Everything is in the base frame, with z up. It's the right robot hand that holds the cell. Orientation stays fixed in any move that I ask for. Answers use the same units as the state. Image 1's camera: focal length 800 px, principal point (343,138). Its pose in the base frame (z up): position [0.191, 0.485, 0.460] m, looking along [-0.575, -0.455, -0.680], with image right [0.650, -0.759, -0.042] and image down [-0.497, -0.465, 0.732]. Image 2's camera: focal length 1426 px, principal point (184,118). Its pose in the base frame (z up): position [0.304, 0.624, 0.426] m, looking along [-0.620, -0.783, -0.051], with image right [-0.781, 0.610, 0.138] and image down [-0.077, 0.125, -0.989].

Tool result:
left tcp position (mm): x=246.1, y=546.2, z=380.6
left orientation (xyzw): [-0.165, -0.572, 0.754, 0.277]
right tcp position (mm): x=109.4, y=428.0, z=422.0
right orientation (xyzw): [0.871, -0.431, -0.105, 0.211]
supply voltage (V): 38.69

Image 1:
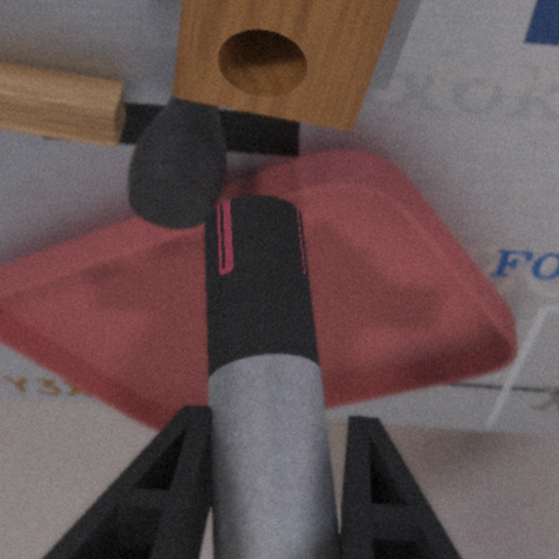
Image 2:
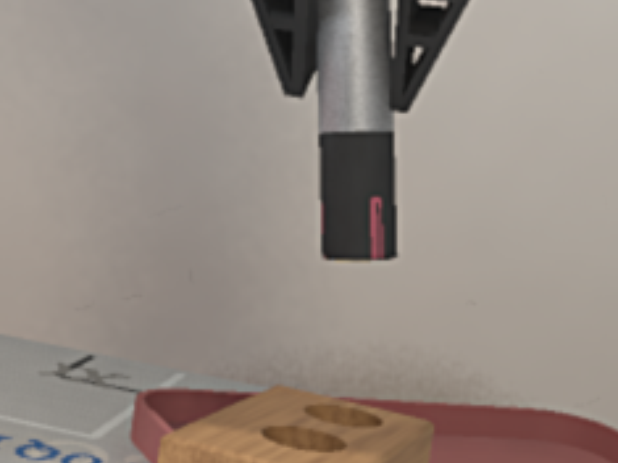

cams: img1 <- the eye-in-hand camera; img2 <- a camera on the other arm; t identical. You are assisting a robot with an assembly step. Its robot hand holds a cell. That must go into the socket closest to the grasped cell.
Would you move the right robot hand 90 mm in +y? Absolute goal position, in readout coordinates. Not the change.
x=109.4, y=518.0, z=422.0
